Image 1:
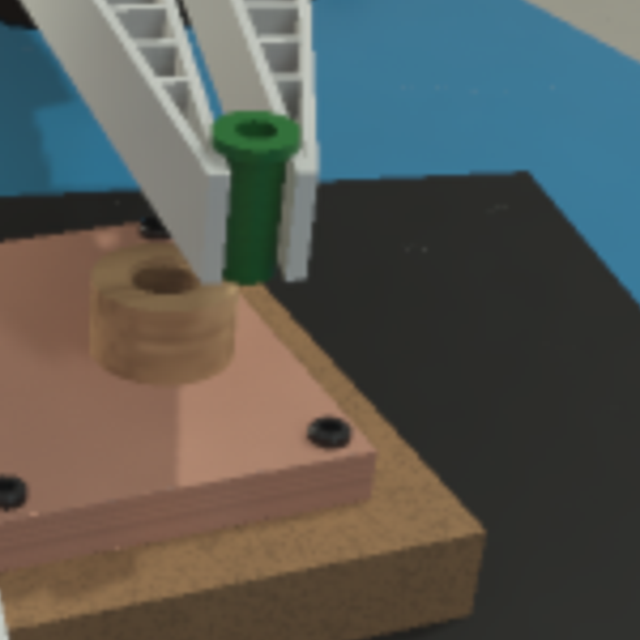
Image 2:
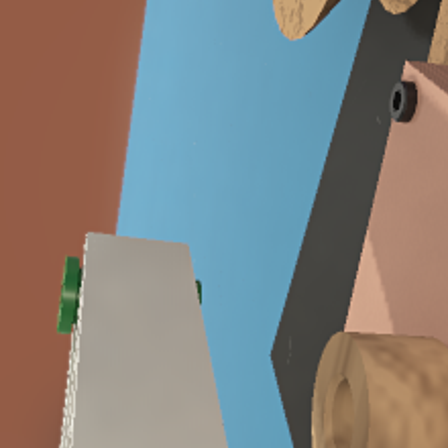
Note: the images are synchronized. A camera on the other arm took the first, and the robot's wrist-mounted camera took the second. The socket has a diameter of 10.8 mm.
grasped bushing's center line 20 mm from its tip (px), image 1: (255, 141)
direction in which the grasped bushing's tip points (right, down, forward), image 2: [0.98, 0.12, 0.18]
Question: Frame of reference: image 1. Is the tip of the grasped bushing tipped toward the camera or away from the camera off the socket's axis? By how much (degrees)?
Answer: away, 3°
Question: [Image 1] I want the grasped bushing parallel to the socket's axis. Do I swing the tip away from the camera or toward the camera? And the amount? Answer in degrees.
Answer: toward, 3°
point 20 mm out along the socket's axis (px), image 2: (199, 412)
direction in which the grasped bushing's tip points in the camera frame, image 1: [-0.01, 0.78, 0.62]
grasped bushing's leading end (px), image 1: (243, 269)
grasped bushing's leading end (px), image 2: (196, 308)
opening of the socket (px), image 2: (338, 418)
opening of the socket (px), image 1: (165, 276)
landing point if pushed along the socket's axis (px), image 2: (290, 314)
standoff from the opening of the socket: 16.0 mm
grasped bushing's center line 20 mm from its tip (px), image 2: (72, 295)
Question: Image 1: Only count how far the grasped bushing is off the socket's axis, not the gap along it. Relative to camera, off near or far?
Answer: Near
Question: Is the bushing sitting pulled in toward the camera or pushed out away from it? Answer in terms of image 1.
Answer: Pulled in toward the camera, 27.4 mm.
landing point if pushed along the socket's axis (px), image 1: (236, 365)
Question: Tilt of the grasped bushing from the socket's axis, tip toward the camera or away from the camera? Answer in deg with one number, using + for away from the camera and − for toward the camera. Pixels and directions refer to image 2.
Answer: -2
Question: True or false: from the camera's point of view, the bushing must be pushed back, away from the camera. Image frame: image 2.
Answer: False
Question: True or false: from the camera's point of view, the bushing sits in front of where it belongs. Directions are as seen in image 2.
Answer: False
